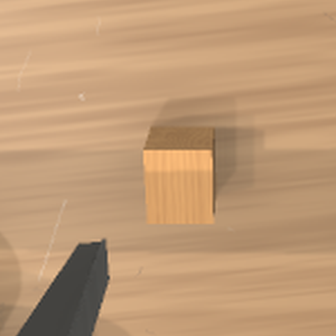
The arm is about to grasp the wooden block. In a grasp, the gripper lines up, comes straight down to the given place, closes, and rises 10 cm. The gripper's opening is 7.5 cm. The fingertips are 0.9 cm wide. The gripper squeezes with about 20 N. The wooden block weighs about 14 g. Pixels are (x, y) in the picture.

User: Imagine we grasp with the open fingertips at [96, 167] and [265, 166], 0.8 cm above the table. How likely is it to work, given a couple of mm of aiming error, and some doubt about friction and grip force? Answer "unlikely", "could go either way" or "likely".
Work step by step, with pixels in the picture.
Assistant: Way in: clear.
The fingers overlap it by 1.4 cm from their tips.
Width at the pads: 2.7 cm
Once gripped, the pads press on it head-on.
Weight: about 14 g
Center of mass: [181, 174], 0.2 cm horizontally from the middle of where it's gripped
The pads can hold that.
Answer: likely
